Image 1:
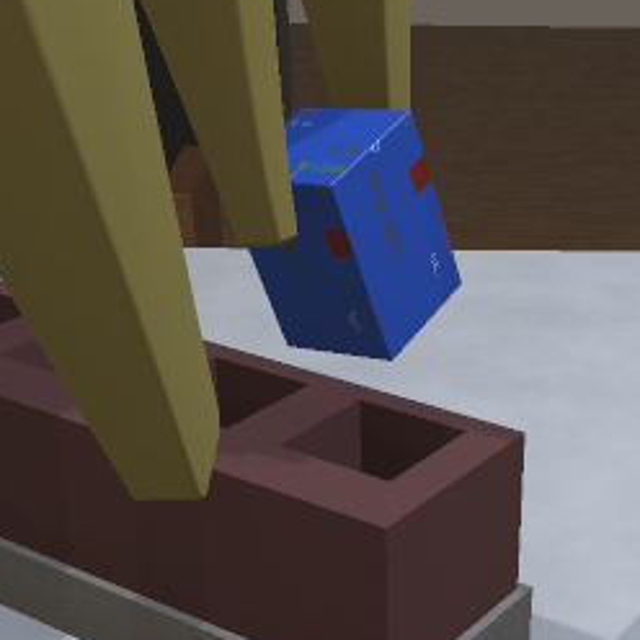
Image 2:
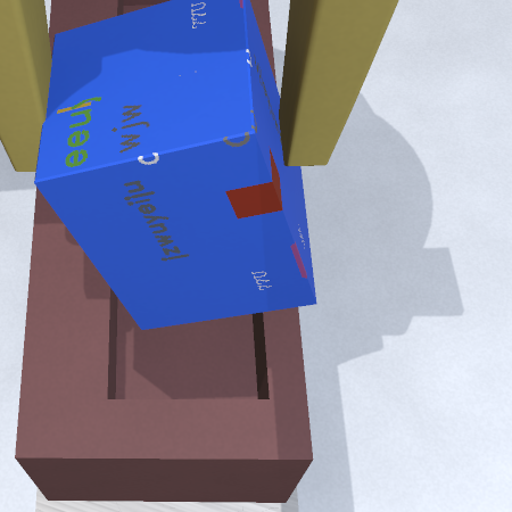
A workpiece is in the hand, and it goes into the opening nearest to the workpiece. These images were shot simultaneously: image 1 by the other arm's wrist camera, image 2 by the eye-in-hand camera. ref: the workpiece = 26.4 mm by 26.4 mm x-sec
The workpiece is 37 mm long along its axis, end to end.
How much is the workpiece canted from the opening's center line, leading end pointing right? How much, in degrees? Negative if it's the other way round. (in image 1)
16
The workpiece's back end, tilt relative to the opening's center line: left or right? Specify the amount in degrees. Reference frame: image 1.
Left, 16°
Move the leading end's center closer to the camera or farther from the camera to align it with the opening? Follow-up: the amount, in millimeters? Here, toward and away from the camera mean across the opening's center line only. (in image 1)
Closer, 6.7 mm
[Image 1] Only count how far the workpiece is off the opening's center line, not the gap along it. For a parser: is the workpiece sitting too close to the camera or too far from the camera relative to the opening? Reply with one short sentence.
It is too far from the camera.
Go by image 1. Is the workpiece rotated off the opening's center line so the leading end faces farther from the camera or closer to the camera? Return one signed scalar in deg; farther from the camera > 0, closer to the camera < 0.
10
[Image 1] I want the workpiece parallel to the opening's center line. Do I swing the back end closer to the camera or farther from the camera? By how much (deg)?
Farther, 10°
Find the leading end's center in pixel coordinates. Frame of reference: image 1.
(375, 315)
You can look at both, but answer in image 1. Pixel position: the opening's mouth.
(373, 438)
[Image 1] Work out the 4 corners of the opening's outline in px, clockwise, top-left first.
(278, 445), (359, 399), (467, 431), (389, 481)
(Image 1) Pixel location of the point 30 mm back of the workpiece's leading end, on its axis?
(328, 181)
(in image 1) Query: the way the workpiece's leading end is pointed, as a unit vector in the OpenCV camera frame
[0.26, 0.70, 0.67]
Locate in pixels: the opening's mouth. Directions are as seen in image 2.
(186, 324)
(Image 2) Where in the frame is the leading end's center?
(223, 245)
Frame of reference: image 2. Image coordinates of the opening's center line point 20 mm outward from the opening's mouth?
(186, 276)
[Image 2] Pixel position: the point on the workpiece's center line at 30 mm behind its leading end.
(161, 117)
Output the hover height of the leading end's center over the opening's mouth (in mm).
23.9 mm
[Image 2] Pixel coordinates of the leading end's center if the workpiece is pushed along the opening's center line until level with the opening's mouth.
(217, 306)
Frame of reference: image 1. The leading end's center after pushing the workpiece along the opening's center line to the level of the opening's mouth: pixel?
(376, 424)
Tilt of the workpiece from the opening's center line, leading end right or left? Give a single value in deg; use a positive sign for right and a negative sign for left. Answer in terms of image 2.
18
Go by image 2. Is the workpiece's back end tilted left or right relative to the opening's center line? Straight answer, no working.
Left
